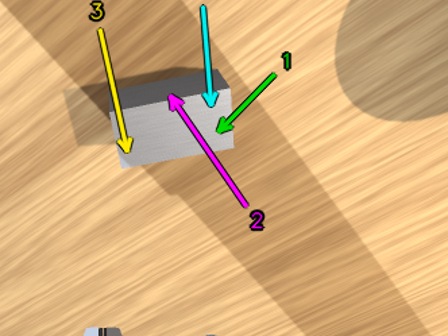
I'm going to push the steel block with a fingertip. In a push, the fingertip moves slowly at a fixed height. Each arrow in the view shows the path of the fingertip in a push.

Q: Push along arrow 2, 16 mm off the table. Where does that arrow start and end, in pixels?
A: From (245, 205) to (171, 97)

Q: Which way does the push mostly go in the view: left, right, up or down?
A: up

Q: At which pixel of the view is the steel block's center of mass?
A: (169, 118)

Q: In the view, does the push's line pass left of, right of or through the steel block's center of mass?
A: Right of it

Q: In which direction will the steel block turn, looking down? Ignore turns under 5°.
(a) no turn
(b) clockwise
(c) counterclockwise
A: c
